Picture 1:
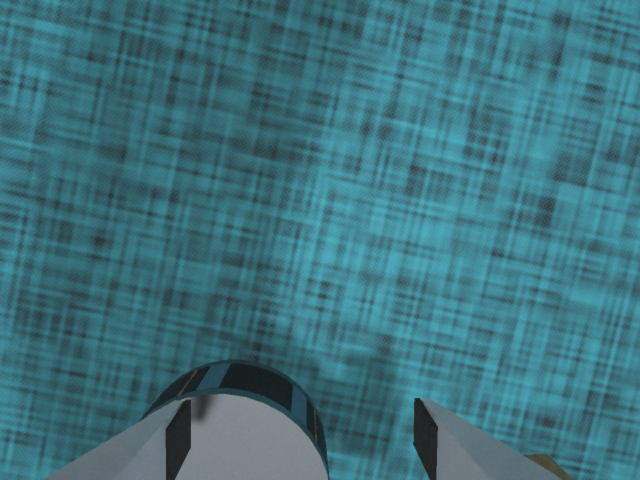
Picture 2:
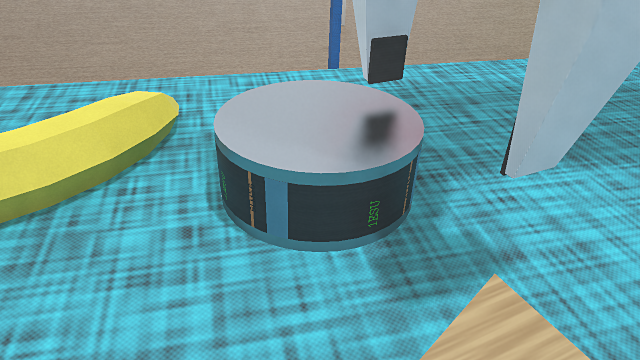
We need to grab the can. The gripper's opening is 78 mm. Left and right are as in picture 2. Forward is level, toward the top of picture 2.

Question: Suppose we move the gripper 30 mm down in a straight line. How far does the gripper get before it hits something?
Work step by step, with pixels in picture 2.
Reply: Path of the gripper's tip: (441, 117) to (429, 183)
Height above the table: 43 mm to 13 mm
After 9 mm, a finger hits the can at (394, 97).
Answer: About 9 mm
